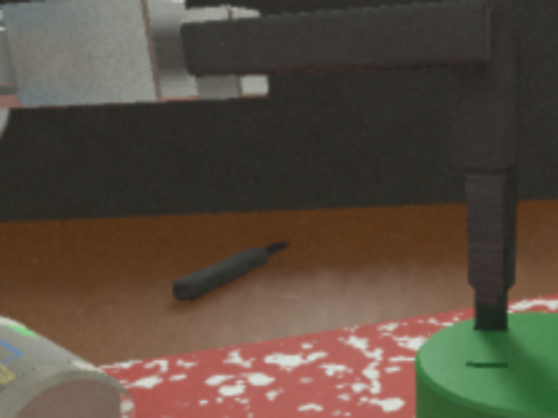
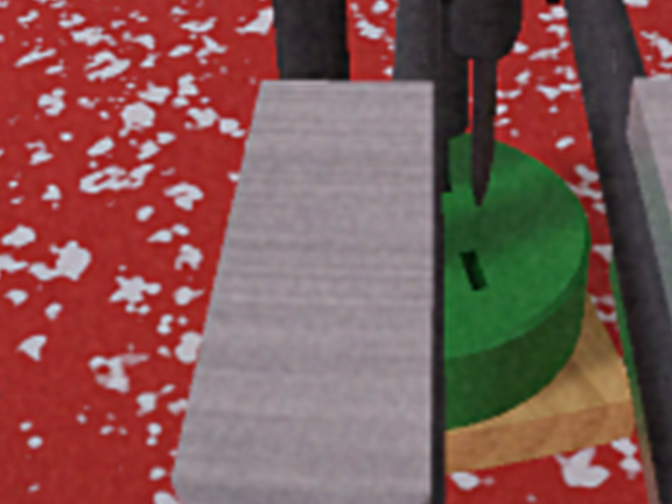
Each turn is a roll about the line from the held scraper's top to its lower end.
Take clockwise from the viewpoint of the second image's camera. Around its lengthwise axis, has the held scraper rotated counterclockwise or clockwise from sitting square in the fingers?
Clockwise

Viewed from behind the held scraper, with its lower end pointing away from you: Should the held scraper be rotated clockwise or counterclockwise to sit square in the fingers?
Counterclockwise

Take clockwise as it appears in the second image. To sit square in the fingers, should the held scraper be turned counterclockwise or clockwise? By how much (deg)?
16° counterclockwise
